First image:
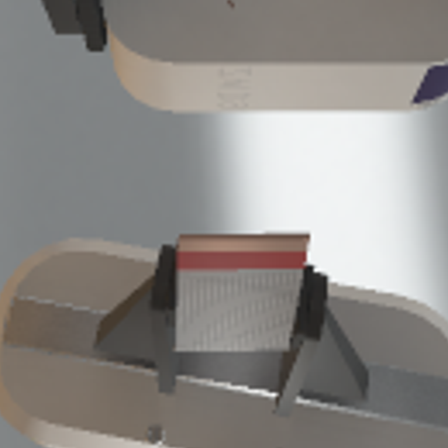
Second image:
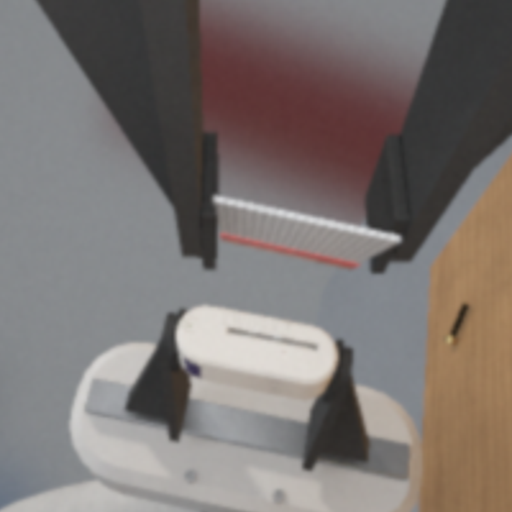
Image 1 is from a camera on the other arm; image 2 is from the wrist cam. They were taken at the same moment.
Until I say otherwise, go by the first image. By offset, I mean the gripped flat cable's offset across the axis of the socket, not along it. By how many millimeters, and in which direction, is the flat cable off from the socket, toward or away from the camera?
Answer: 8.7 mm toward the camera
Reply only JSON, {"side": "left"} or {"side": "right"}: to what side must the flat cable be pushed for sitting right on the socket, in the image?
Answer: {"side": "left"}
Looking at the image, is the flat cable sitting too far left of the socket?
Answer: No
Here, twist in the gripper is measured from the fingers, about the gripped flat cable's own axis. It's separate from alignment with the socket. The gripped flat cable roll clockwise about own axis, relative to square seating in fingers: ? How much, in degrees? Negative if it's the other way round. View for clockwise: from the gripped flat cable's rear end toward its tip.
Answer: 11.7
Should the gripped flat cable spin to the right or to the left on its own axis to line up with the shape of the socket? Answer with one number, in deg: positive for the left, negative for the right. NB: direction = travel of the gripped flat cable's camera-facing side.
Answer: 1.6
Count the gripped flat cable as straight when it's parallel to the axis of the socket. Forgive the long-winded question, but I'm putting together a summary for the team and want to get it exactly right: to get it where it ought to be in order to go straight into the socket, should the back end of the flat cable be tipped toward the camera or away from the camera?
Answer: Away
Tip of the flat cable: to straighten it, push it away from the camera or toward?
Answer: Toward
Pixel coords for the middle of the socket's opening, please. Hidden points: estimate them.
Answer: [255, 36]
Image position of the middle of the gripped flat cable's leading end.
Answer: [244, 236]
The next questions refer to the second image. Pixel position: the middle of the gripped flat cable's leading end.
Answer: [286, 252]
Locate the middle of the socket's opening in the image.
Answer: [272, 338]
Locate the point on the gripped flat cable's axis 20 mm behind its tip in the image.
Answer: [294, 238]
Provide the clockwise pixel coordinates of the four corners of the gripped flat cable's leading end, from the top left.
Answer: [222, 234], [352, 263], [351, 270], [221, 241]
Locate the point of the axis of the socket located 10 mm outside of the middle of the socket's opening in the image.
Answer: [275, 324]
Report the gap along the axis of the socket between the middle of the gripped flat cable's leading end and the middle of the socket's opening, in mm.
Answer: 68.4
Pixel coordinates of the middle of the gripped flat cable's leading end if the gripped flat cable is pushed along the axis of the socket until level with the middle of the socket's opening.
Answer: [264, 369]
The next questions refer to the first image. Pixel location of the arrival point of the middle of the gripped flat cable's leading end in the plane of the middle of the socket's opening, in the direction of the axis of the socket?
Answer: [263, 104]
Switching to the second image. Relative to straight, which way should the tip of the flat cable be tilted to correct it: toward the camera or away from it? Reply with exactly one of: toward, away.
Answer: toward
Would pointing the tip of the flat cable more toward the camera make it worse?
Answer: No
